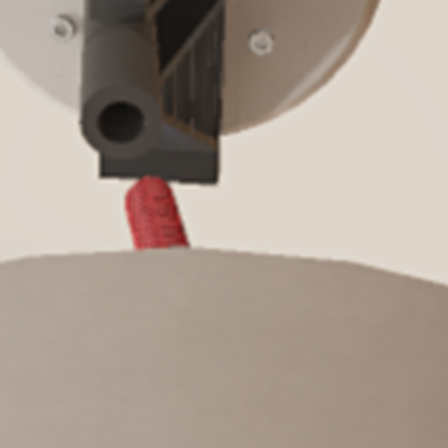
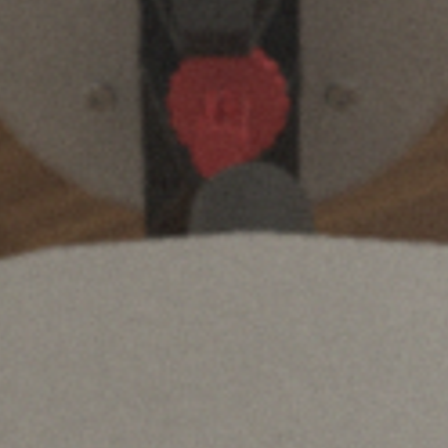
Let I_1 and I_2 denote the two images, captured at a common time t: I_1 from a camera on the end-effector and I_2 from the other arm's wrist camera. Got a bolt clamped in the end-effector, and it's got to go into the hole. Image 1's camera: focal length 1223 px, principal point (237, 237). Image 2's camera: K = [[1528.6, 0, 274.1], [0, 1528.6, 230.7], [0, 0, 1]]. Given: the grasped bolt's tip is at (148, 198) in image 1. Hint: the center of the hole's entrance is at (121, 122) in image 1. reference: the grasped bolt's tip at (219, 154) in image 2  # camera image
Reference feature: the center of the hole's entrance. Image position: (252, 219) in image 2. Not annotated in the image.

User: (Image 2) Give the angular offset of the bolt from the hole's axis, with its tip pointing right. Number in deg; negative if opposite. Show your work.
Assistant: Tip at (219, 154)
20 mm back along its center line: (225, 114)
If it were straight, that would be at (222, 94)
The difference has a component of 3.4 px right
At about 8.51 px/mm, that's 3.4 / 8.51 = 0.4 mm
Its tail end leans asin(0.4 / 20) = 1° that way, so its tip points left
=> -1

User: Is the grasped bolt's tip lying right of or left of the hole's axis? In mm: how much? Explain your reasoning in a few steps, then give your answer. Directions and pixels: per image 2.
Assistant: Tip at (219, 154), hole at (252, 219)
Gap along the axis ≈ 24.9 mm
Pushed straight in, it lands at (214, 249)
Its miss has a component of 36.6 px left
Scale that way ≈ 11.13 px/mm
Offset = 36.6 / 11.13 = 3.3 mm
=> left, 3.3 mm

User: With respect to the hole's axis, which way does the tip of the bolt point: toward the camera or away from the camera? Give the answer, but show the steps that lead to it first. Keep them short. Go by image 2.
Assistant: Tip at (219, 154)
20 mm back along its center line: (225, 114)
If it were straight, that would be at (222, 94)
The difference has a component of 19.0 px away from the camera
At about 8.1 px/mm, that's 19.0 / 8.1 = 2.3 mm
Its tail end leans asin(2.3 / 20) = 7° that way, so its tip points toward the camera
=> toward

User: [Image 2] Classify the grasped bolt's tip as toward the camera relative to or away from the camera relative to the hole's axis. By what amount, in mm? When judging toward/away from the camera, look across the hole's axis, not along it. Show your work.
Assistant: Image 2: tip at (219, 154), hole at (252, 219)
Image 1: tip at (148, 198), hole at (121, 122)
Let g be the gap along the axis, d the offset away from image 2's camera, and s the offset to the right in image 2
s ≈ -3.3 mm
In image 2 it looks 6.9 mm out along the axis: 0.39 g - 0.92 d - 0.03 s = 6.9
In image 1 it looks 8.6 mm out along the axis: 0.46 g - 0.03 d + 0.88 s = 8.6
Solving: g = 25.2 mm, d = 3.3 mm
=> away, 3.3 mm
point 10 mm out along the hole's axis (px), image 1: (121, 160)
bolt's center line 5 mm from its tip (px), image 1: (155, 222)
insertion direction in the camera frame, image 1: [-0.09, -0.54, 0.83]
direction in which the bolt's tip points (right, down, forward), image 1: [-0.20, -0.55, 0.81]
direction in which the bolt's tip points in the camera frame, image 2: [0.00, 0.28, -0.96]
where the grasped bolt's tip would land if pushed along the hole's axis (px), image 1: (143, 99)
